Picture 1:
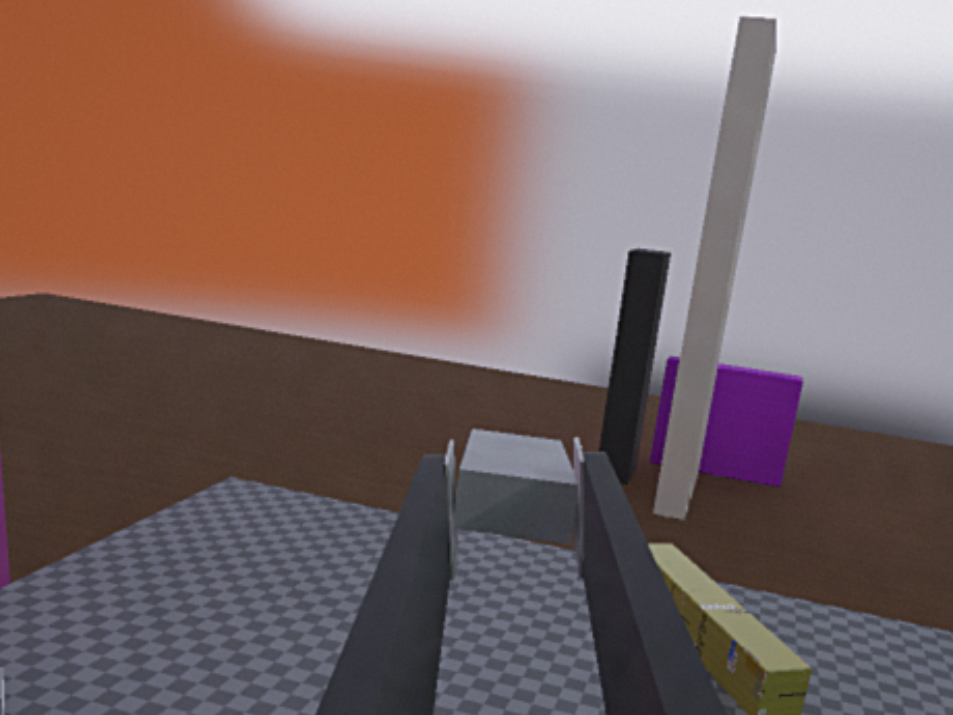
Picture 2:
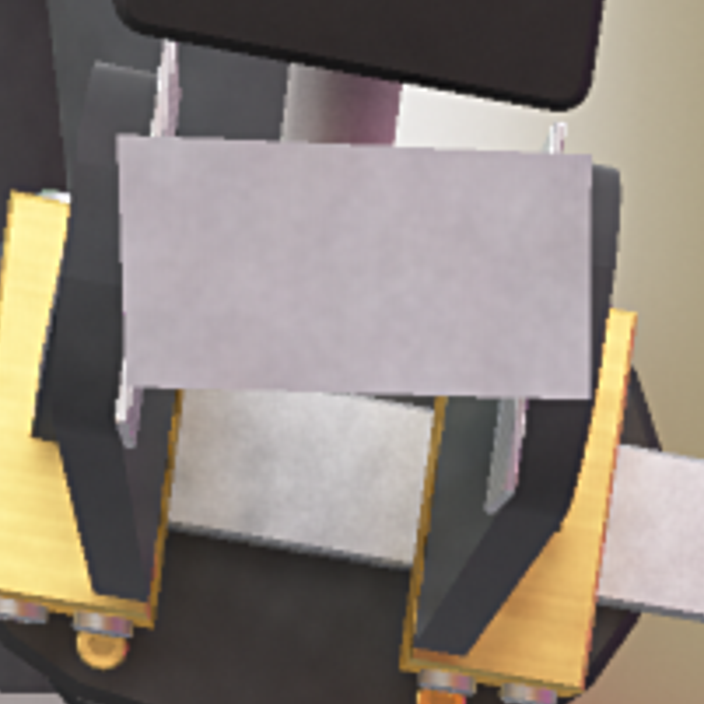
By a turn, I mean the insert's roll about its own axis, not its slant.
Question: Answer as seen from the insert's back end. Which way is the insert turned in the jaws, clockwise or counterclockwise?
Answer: Clockwise

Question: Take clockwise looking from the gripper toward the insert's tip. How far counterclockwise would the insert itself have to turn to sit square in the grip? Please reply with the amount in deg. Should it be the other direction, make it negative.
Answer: 8.8
